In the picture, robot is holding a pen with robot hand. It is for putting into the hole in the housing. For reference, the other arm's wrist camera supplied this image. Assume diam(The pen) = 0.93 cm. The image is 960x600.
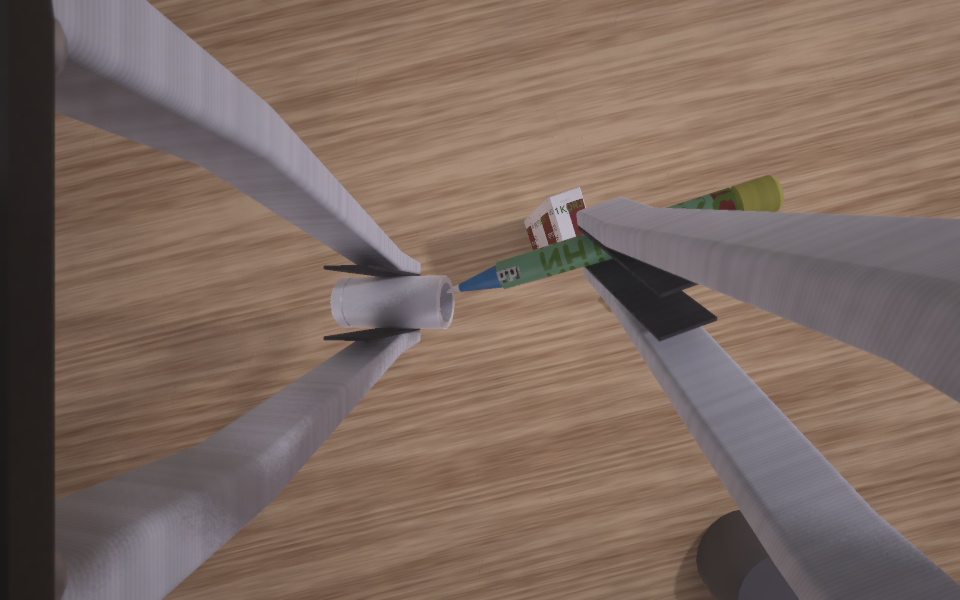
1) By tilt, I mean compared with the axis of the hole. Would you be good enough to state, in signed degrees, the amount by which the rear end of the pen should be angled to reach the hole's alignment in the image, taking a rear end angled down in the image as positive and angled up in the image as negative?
+15°
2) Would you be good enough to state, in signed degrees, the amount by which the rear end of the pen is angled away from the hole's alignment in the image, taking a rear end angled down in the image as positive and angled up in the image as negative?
-15°
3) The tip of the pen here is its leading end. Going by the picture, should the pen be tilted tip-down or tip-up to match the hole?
tip-up
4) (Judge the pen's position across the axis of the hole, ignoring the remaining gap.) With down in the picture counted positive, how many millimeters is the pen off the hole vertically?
-3.6 mm
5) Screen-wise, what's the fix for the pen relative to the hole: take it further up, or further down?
Take it further down on the screen.
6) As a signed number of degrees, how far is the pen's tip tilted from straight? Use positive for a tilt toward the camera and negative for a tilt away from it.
-9°
